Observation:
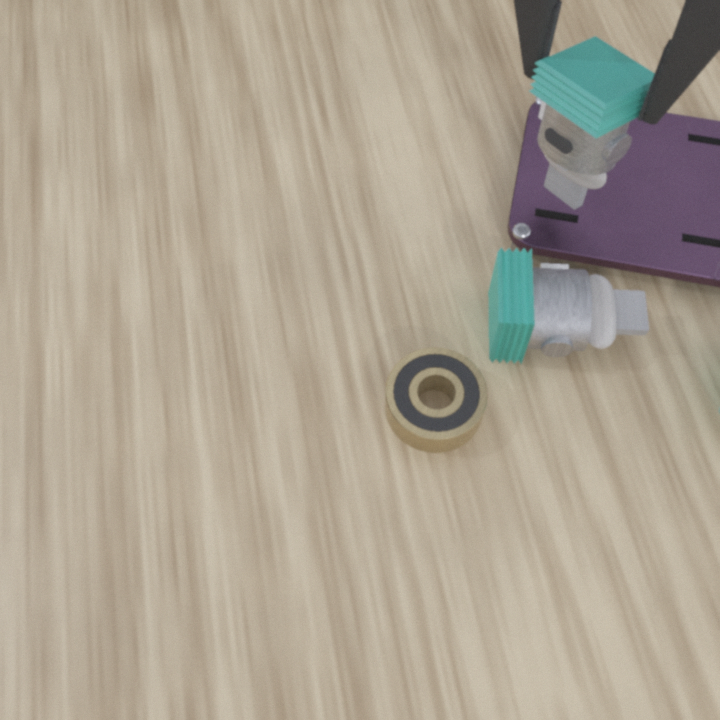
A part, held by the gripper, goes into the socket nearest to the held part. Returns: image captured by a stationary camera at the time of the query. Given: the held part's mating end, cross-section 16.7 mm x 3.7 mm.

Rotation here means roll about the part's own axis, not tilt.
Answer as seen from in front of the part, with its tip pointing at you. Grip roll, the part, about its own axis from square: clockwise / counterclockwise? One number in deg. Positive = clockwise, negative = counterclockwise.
-23
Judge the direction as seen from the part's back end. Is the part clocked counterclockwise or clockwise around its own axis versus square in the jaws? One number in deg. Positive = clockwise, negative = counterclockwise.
23
